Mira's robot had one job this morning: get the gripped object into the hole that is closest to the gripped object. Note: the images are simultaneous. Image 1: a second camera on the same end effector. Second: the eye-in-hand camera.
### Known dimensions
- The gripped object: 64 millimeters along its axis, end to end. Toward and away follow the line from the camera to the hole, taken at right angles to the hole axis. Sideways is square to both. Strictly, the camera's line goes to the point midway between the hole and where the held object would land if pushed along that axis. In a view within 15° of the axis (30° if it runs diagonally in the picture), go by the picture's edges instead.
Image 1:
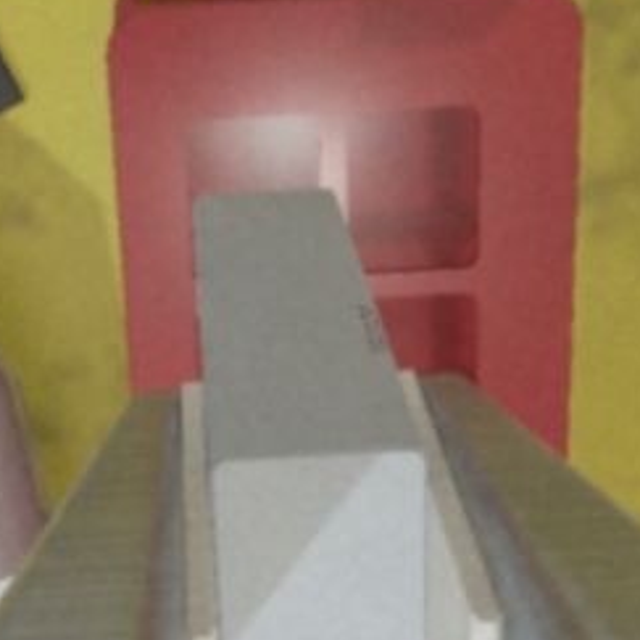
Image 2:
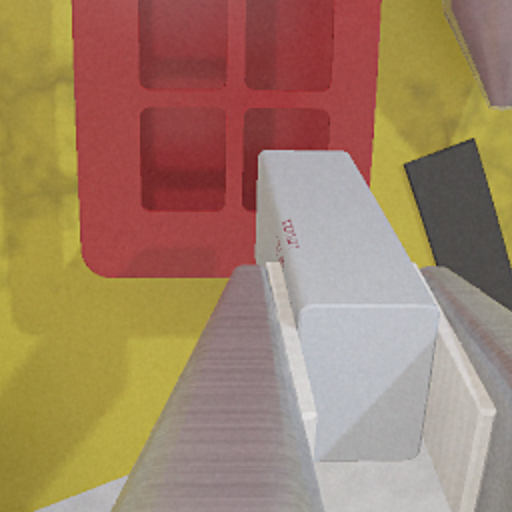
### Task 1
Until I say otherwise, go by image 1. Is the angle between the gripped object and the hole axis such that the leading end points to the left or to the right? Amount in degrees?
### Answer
0 degrees
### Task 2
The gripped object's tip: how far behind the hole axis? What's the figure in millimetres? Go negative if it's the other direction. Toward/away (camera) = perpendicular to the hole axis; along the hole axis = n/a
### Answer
0.0
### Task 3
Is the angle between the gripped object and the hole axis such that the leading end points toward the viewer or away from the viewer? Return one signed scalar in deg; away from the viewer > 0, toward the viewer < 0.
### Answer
0
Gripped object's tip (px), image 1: [267, 278]
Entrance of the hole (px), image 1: [254, 200]
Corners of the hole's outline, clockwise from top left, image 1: [183, 121], [318, 113], [322, 276], [192, 284]
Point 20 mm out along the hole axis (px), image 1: [263, 250]
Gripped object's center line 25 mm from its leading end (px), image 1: [283, 366]
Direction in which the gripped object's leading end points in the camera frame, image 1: [-0.01, -0.35, 0.94]
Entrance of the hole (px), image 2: [285, 161]
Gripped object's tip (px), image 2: [302, 207]
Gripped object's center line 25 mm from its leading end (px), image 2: [320, 260]
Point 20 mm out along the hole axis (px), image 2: [296, 191]
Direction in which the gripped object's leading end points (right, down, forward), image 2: [0.00, -0.44, 0.90]
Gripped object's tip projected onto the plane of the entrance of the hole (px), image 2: [285, 161]
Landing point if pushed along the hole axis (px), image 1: [254, 200]
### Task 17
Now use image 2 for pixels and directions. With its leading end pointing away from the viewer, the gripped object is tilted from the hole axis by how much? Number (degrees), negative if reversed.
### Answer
0
